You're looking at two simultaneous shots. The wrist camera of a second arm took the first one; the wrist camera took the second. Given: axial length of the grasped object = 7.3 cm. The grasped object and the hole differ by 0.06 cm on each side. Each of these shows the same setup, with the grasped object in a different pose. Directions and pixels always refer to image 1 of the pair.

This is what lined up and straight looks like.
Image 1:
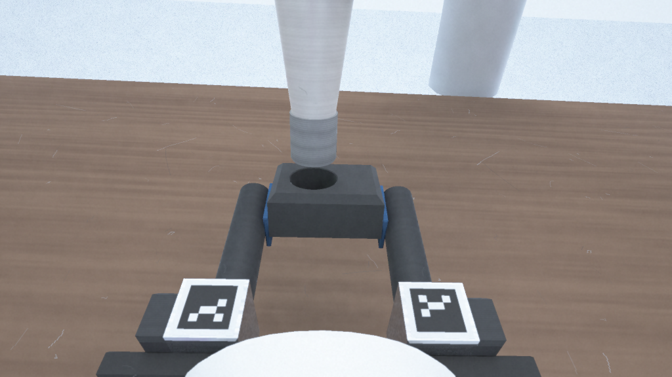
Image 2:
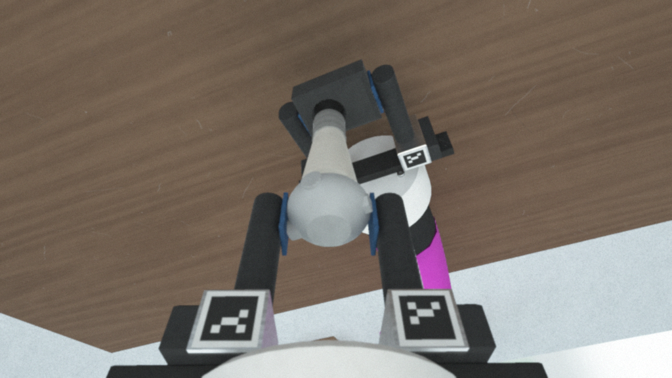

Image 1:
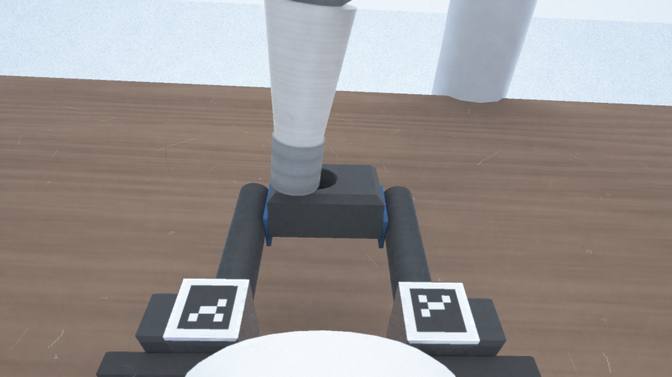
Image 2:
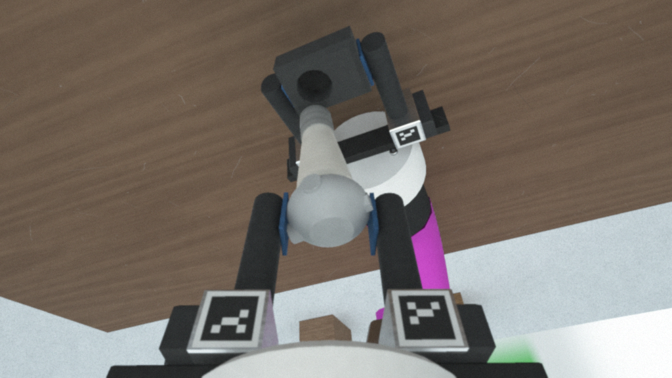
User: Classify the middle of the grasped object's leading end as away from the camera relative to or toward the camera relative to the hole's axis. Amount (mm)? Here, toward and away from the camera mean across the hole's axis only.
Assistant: 12.6 mm toward

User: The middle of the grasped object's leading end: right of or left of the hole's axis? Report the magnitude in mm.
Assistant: 6.3 mm left

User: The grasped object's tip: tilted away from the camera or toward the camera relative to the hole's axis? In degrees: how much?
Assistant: 2° away

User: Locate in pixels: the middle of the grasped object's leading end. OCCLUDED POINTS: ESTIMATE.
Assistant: [294, 183]

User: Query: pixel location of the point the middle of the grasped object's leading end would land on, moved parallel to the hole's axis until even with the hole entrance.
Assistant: [295, 195]

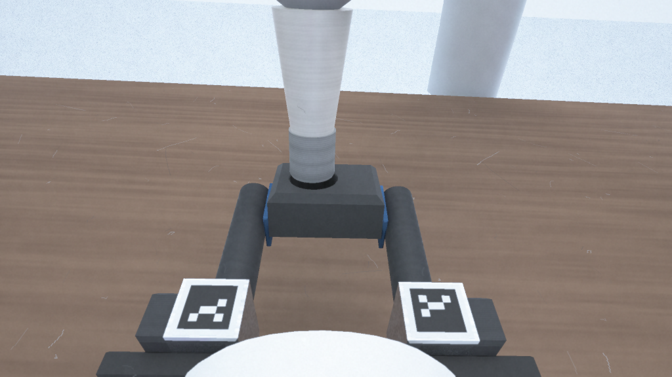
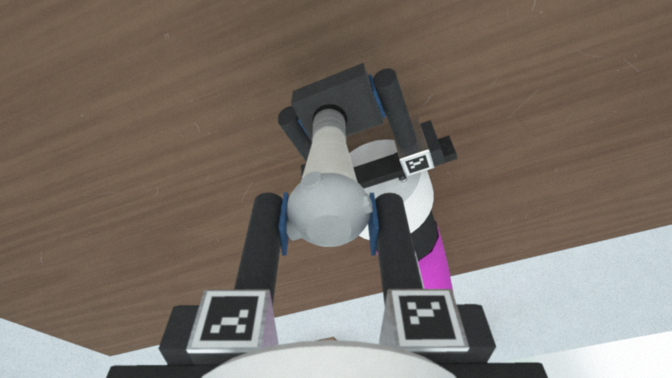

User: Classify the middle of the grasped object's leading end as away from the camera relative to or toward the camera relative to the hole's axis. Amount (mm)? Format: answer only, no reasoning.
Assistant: 0.2 mm toward

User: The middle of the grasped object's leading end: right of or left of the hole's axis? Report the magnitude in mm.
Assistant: 0.5 mm left

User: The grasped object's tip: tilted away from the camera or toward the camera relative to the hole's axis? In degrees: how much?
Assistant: 0°

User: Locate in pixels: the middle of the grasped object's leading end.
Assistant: [312, 172]

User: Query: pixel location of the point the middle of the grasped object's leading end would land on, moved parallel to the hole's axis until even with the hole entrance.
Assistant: [312, 178]
